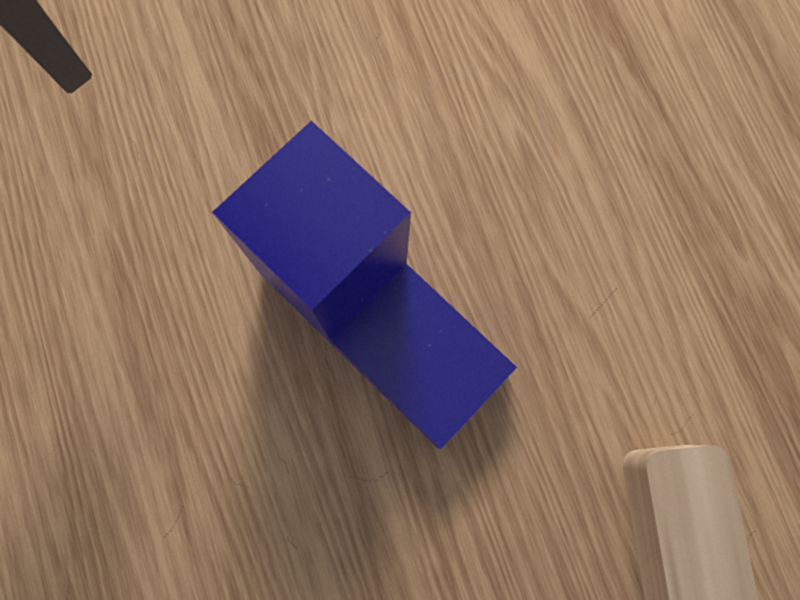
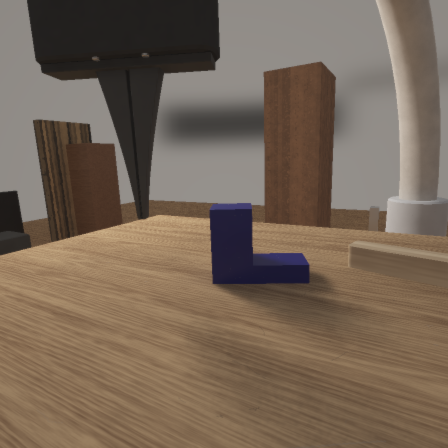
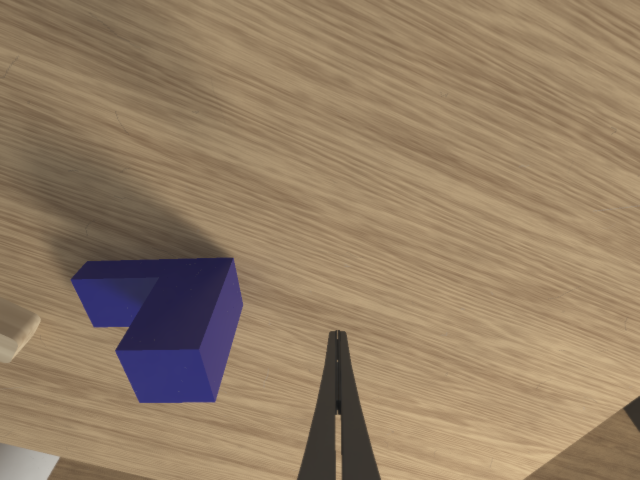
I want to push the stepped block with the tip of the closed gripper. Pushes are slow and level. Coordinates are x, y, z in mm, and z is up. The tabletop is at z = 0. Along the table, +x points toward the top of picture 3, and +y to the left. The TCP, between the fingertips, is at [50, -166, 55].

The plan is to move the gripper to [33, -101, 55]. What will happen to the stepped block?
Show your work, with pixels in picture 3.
The push goes from [337, 336] to [177, 362].
In picture 3, it goes mostly left.
The center of mass is at [174, 315]. Projected to the push's height, it's at [149, 366].
The push's line passes through the center of mass.
Pushing left, through the center of mass, slides it with almost no turn.
Answer: It slides along with almost no turn.
